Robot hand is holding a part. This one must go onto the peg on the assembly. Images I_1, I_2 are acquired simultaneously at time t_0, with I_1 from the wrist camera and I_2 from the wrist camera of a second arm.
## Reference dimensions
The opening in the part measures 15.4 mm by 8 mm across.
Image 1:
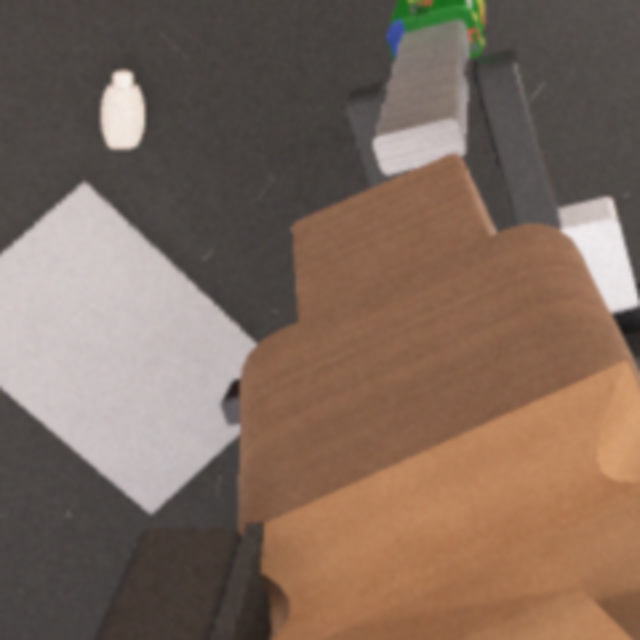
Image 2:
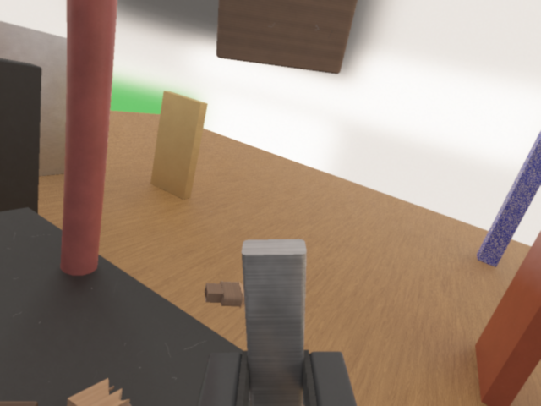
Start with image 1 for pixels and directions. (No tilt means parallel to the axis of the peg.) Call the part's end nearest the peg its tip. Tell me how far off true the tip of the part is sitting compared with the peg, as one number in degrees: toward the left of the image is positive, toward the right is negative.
13°
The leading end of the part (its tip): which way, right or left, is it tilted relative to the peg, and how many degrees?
Left, 13°
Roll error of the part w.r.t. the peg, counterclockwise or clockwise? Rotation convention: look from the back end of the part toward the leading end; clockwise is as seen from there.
counterclockwise
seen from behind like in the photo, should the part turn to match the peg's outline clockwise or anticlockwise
clockwise
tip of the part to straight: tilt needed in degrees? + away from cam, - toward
+6°
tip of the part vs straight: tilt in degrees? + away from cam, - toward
-6°
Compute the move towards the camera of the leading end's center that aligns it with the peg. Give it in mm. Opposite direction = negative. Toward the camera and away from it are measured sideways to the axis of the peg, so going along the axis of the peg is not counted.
-5
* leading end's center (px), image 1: (397,231)
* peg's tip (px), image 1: (419,146)
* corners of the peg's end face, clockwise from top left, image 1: (371,138), (456,117), (467,155), (383,176)
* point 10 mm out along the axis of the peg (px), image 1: (415,172)
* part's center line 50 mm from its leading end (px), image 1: (474,576)
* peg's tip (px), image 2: (273,246)
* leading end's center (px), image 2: (275,59)
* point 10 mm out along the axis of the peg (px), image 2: (273,205)
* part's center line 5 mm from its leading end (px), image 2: (279,30)
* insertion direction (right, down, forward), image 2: [0.02, 0.93, 0.37]
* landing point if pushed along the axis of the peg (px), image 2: (277,237)
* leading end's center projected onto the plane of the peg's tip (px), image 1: (416,120)
